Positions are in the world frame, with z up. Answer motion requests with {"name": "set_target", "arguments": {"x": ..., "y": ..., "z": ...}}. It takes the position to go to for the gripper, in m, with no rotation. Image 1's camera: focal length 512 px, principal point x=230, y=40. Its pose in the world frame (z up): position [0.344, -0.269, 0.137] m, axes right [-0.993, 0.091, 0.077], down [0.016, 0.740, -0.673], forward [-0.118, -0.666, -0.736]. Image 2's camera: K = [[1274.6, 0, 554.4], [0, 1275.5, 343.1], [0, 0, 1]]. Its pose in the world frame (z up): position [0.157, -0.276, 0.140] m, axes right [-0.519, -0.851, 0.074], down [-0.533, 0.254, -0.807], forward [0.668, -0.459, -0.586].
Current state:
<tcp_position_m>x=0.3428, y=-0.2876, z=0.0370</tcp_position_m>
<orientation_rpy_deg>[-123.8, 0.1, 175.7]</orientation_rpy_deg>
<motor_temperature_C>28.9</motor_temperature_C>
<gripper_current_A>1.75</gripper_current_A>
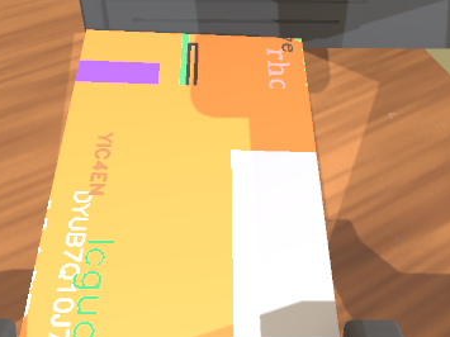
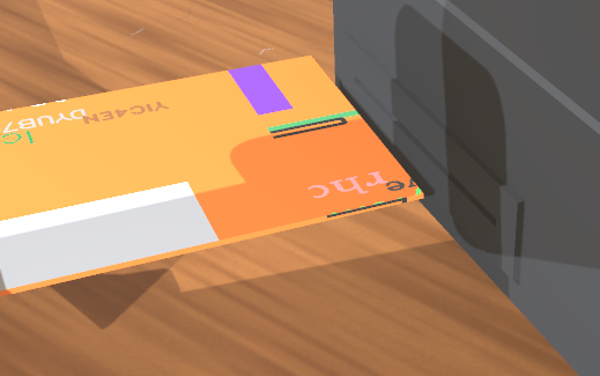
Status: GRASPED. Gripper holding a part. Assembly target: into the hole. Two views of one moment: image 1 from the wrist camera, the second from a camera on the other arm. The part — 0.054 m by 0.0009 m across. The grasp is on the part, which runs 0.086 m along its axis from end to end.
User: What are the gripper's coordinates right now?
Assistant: x=0.3428, y=-0.2876, z=0.0370
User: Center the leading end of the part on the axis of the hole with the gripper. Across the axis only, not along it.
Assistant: {"name": "set_target", "arguments": {"x": 0.3315, "y": -0.2873, "z": 0.0369}}
